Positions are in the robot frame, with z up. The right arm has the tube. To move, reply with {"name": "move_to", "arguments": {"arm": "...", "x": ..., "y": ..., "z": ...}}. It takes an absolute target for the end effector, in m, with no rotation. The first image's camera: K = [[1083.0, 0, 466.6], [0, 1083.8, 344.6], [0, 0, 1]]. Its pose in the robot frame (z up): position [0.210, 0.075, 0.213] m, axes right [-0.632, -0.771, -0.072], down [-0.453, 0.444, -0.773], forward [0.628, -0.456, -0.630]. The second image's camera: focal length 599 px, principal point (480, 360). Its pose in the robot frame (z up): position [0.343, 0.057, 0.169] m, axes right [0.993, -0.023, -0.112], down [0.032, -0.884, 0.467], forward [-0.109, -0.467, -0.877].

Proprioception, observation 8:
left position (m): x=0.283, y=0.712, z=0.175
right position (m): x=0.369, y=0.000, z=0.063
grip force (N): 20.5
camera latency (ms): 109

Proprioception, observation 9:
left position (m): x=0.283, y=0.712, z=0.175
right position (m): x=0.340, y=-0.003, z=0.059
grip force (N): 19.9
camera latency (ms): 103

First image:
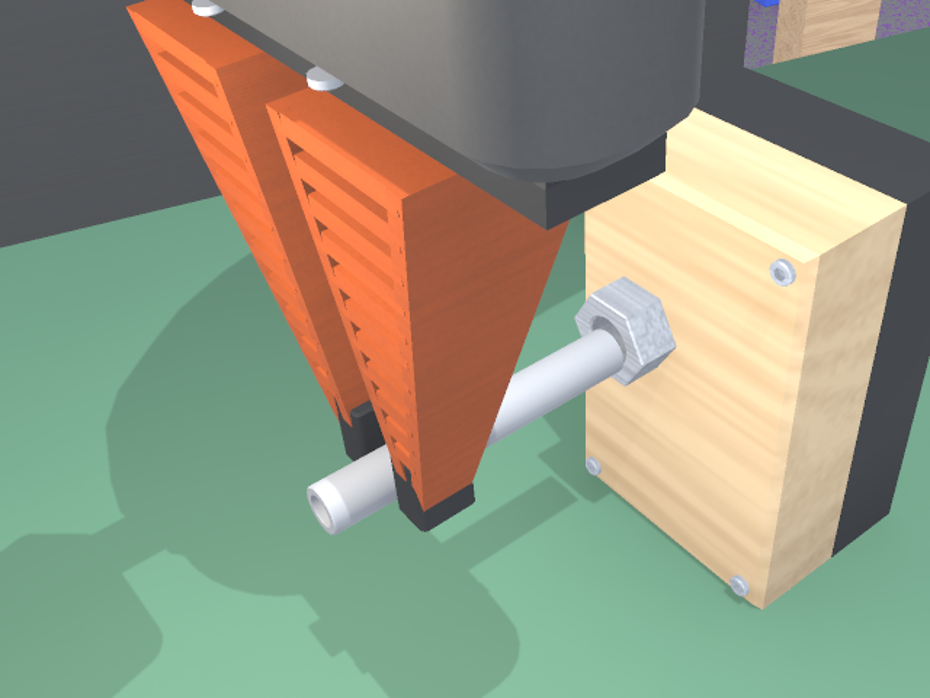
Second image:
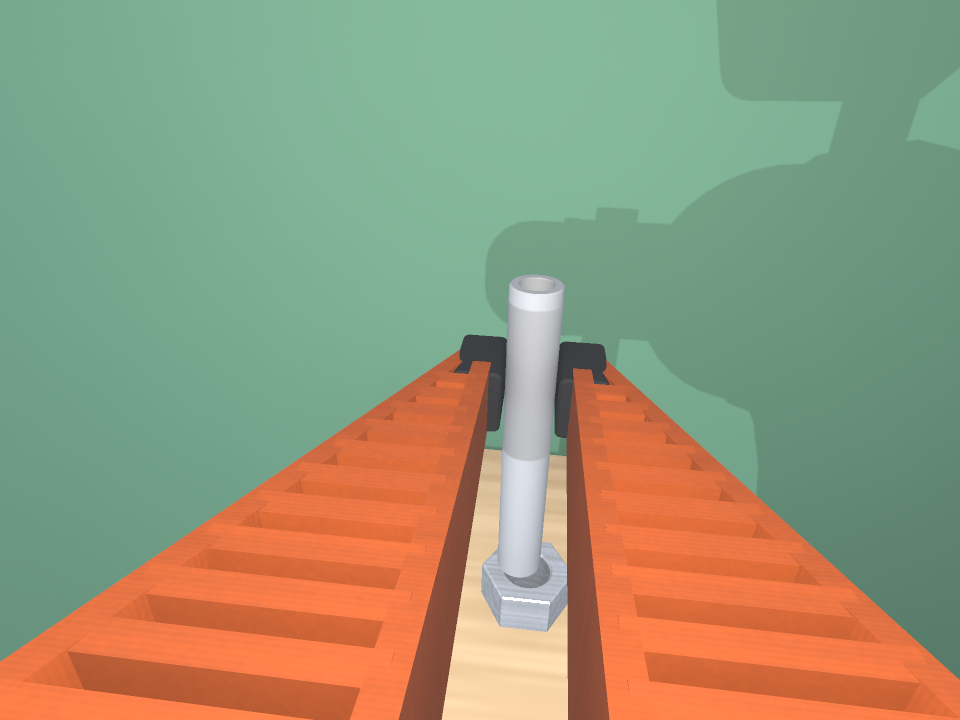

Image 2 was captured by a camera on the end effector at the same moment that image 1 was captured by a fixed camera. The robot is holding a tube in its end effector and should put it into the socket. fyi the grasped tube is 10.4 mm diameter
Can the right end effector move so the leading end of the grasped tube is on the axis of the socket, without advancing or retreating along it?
{"name": "move_to", "arguments": {"arm": "right", "x": 0.342, "y": -0.003, "z": 0.059}}

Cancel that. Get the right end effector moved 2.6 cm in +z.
{"name": "move_to", "arguments": {"arm": "right", "x": 0.340, "y": -0.003, "z": 0.085}}
